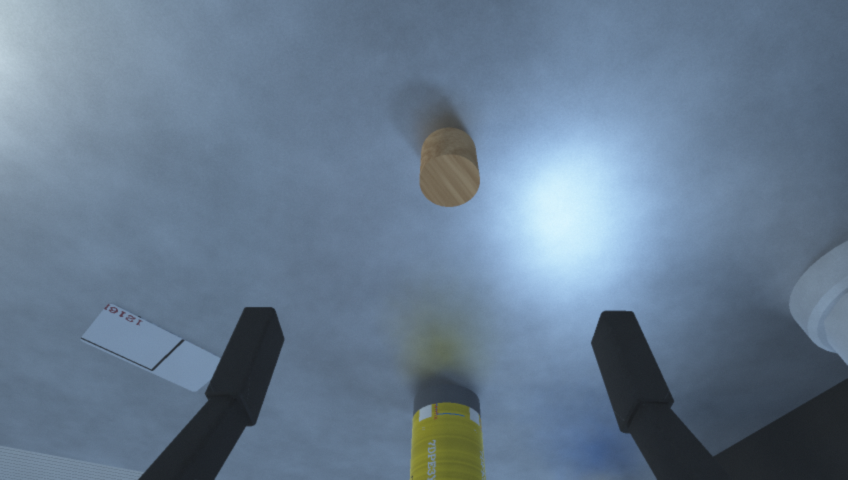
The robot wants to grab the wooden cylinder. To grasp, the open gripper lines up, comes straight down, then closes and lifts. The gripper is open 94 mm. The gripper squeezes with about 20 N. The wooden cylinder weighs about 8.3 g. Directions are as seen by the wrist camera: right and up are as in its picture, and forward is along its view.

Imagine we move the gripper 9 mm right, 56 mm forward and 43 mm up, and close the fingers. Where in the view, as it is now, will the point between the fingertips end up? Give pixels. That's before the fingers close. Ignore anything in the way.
(454, 198)

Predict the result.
The fingers miss it, and close on air.
